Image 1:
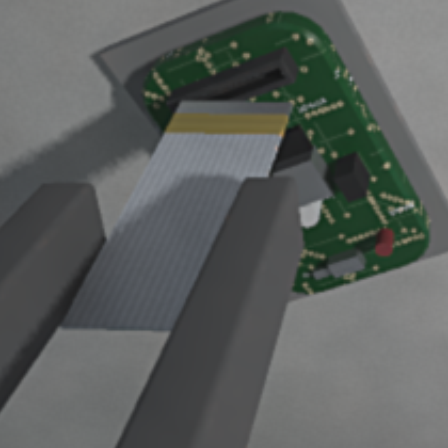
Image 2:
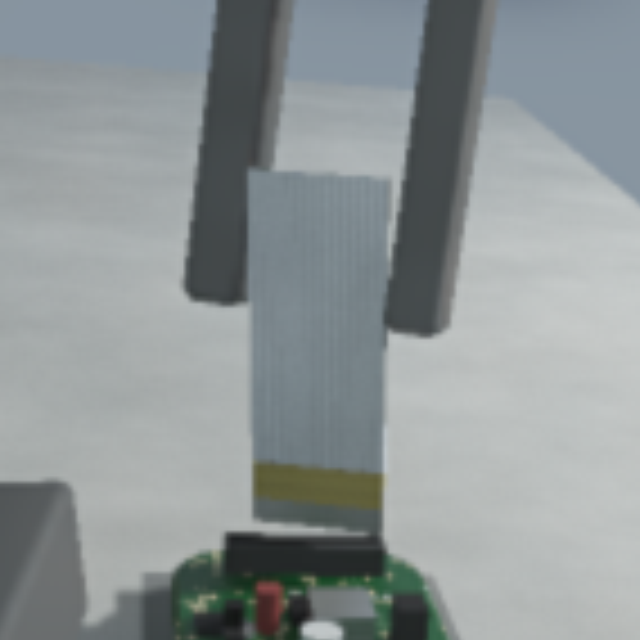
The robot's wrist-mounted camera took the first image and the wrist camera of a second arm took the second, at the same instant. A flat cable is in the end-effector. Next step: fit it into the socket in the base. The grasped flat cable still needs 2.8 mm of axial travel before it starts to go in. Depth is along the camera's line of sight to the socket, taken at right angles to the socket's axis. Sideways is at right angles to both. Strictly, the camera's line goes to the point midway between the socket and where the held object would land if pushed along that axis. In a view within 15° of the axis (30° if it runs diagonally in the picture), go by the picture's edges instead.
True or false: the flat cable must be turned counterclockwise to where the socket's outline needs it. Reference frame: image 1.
True
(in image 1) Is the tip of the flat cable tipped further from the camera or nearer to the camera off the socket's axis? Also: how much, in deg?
3° nearer
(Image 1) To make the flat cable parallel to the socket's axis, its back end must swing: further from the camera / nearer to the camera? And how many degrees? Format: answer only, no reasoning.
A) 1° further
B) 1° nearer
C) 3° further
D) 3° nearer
D
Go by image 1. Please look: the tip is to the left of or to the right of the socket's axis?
right
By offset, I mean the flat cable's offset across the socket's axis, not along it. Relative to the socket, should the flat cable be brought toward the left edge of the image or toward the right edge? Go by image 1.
It should be brought toward the left edge.
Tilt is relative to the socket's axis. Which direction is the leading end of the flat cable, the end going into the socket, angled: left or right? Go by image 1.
right
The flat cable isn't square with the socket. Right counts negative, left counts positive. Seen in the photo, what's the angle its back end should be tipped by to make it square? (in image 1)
-2°
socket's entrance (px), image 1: (229, 93)
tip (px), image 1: (237, 103)
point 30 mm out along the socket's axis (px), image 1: (189, 190)
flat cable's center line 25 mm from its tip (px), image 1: (198, 189)
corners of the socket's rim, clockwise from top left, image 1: (175, 107), (278, 68), (284, 79), (182, 117)
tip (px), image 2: (317, 526)
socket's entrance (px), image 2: (305, 539)
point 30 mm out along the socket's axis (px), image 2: (317, 354)
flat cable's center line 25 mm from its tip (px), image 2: (317, 372)
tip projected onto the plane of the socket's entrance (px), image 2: (316, 542)
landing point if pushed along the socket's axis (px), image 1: (240, 96)
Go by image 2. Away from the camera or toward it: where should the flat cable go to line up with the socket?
Away from it
